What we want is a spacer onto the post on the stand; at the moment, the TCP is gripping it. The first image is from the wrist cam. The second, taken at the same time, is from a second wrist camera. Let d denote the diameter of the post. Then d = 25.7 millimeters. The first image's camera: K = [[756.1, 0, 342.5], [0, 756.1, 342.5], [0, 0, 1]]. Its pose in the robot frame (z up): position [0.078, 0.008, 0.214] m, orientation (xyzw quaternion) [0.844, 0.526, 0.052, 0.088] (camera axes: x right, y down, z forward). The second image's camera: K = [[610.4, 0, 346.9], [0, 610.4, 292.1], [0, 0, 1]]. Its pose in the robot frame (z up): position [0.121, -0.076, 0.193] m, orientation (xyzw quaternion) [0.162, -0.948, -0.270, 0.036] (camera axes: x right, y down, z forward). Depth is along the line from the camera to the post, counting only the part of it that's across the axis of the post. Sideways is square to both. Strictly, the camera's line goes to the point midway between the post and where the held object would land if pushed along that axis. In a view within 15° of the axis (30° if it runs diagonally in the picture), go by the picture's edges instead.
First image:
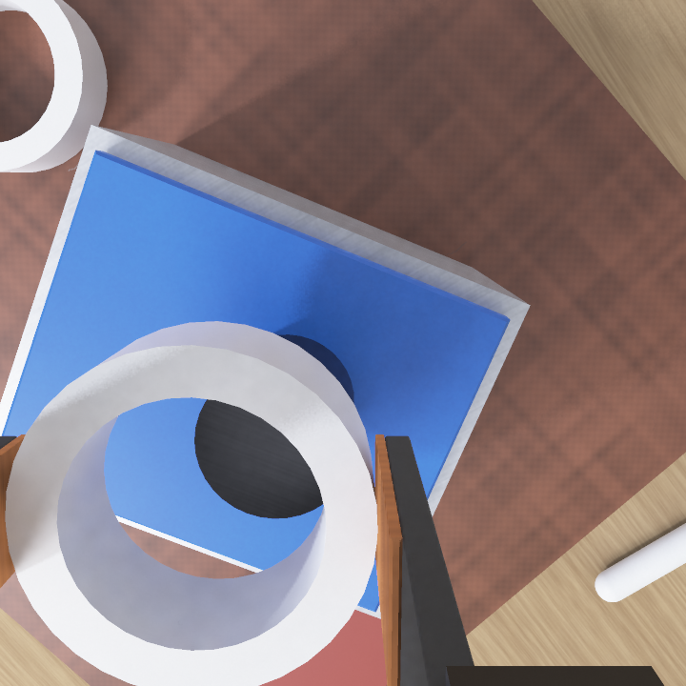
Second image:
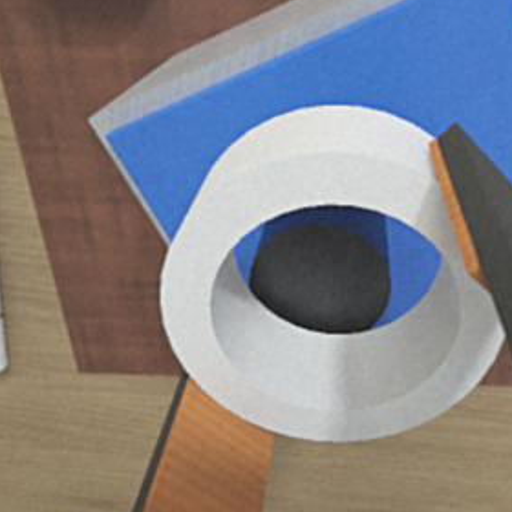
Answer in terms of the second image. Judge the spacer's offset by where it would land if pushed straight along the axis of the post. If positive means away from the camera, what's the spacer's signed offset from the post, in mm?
-9 mm

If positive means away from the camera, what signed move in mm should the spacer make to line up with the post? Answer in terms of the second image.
+9 mm
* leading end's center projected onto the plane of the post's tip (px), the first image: (219, 467)

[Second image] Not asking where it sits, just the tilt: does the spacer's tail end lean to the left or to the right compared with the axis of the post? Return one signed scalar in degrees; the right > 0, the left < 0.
1
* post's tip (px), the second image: (320, 288)
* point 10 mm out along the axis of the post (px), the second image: (316, 319)
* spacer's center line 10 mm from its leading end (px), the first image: (205, 499)
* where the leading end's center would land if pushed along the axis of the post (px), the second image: (338, 242)
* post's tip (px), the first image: (275, 443)
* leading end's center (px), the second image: (338, 250)
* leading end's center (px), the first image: (216, 474)
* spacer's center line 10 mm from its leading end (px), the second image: (337, 282)
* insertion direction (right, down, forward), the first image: [0.01, -0.20, 0.98]
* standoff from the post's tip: 3 mm
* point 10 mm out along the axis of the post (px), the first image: (268, 466)

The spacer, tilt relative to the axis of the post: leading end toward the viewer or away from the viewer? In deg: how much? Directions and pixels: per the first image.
away, 1 degree
